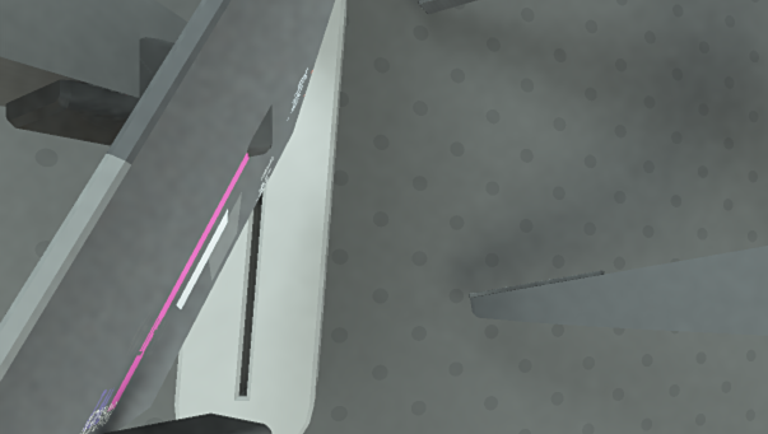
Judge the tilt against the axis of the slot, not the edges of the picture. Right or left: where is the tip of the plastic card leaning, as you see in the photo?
left

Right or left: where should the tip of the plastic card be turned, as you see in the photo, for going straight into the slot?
right

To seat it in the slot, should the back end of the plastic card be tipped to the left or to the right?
left

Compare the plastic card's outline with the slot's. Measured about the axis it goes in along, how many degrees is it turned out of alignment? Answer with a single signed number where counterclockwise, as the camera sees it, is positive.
-19.4 degrees

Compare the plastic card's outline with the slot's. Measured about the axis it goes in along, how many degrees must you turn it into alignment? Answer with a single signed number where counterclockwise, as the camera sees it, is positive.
+19.4 degrees

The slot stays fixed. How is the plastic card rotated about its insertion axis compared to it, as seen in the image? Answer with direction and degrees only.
clockwise 19.4 degrees

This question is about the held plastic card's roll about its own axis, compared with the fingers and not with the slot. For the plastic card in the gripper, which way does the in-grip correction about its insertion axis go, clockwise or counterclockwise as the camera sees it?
counterclockwise

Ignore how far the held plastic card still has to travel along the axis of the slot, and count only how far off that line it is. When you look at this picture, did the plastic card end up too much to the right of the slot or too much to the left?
left

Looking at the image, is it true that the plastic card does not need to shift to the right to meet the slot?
No

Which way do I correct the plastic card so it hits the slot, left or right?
right

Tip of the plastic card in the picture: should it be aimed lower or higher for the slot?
higher

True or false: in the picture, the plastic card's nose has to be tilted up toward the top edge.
True

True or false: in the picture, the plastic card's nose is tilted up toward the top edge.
False
